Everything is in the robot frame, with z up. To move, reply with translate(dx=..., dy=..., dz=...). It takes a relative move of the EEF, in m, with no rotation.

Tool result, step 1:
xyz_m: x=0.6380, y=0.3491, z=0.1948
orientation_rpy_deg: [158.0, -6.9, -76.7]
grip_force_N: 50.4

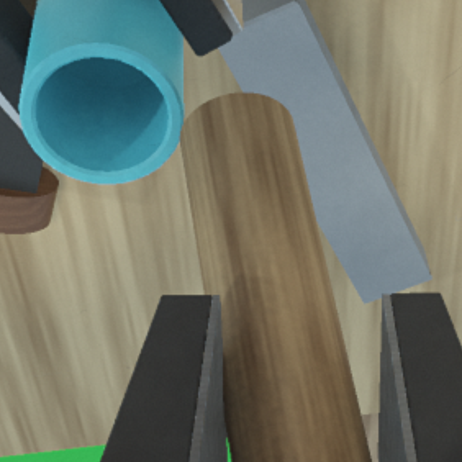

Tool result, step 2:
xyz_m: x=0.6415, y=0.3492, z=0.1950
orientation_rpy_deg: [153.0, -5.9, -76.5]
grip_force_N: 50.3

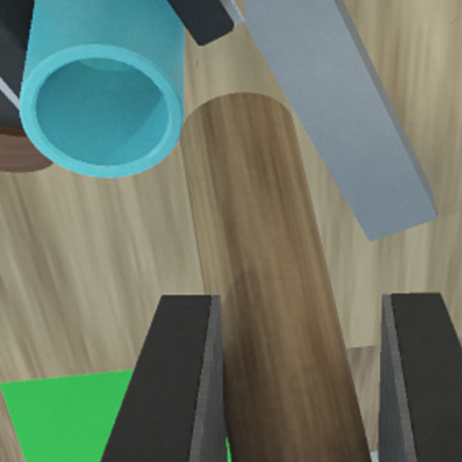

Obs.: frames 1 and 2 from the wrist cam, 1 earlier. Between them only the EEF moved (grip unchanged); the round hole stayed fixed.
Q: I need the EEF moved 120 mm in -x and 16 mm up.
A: translate(dx=-0.1200, dy=0.0000, dz=0.0160)
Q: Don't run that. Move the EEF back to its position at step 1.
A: translate(dx=-0.0035, dy=-0.0001, dz=-0.0002)
